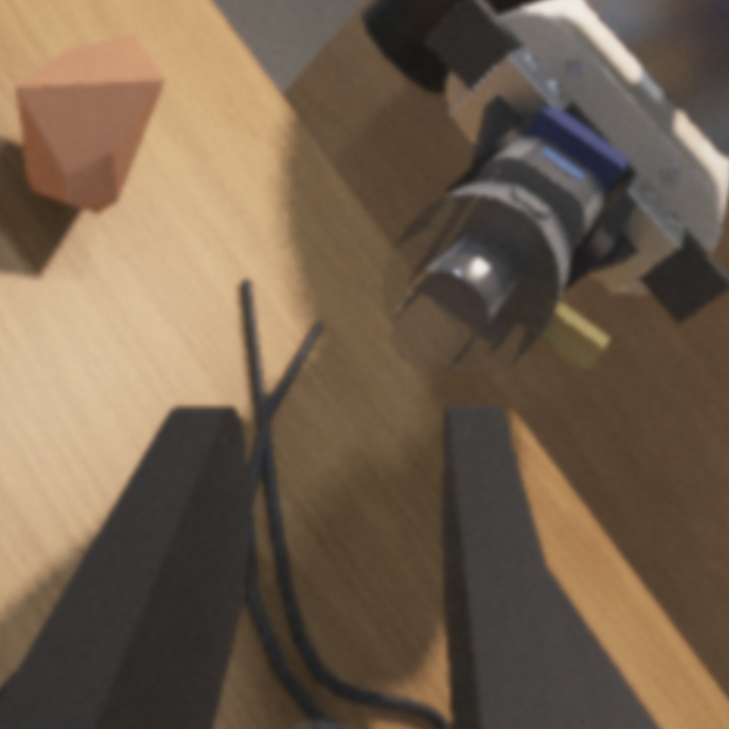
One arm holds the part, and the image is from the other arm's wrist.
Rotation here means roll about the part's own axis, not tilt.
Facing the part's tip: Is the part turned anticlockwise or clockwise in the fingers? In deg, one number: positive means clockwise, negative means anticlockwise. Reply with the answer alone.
-13
